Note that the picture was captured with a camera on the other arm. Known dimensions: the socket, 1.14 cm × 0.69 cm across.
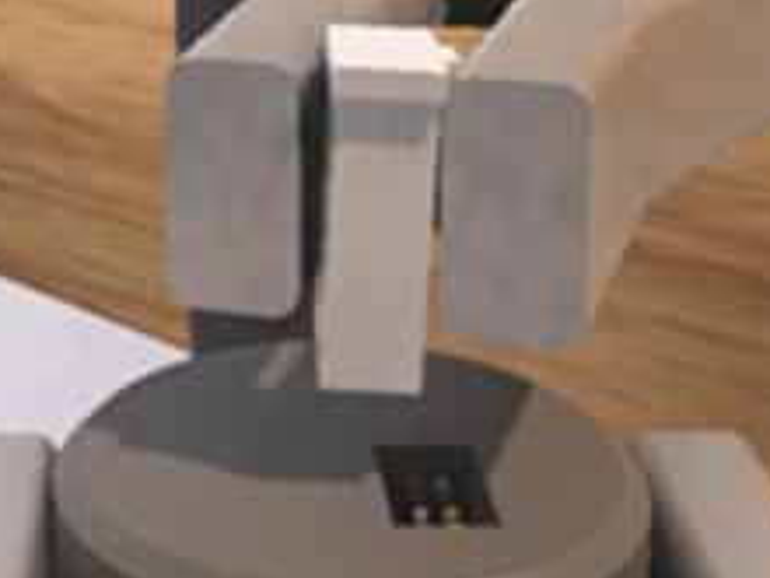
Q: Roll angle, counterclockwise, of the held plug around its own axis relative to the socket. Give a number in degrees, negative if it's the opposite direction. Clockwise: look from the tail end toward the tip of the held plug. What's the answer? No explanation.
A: -3

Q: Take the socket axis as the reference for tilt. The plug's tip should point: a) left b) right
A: b

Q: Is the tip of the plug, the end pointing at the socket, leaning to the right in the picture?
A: No

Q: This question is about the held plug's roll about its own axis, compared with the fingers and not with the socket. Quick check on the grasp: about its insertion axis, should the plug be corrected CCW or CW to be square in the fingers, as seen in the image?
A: CW

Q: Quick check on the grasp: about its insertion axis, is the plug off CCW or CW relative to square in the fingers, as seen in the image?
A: CCW

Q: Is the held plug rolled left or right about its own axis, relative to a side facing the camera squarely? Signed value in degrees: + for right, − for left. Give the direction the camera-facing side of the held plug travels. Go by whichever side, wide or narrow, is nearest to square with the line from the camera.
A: 4

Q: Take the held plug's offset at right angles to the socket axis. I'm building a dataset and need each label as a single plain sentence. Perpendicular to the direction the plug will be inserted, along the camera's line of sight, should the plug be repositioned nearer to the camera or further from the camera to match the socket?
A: It should be repositioned nearer to the camera.

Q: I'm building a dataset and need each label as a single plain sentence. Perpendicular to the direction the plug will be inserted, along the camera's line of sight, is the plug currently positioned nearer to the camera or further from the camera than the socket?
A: It is positioned further from the camera.

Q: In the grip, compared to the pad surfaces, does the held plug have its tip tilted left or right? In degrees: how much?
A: Left, 3 degrees
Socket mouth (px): (434, 483)
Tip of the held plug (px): (364, 361)
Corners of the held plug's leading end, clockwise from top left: (314, 327), (406, 333), (419, 398), (318, 391)
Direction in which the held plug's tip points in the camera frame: [-0.05, 0.99, 0.15]
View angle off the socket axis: 63 degrees
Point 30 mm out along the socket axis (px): (445, 38)
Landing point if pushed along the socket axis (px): (362, 456)
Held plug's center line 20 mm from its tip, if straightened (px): (370, 72)
